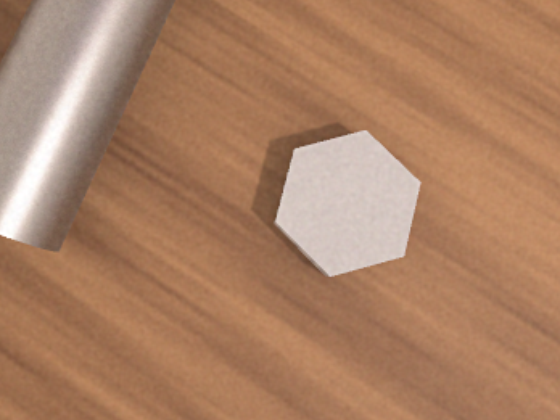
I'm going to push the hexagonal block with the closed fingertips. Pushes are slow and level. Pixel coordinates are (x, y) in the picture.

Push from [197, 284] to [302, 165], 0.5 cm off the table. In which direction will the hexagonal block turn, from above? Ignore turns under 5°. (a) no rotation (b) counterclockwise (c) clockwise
c
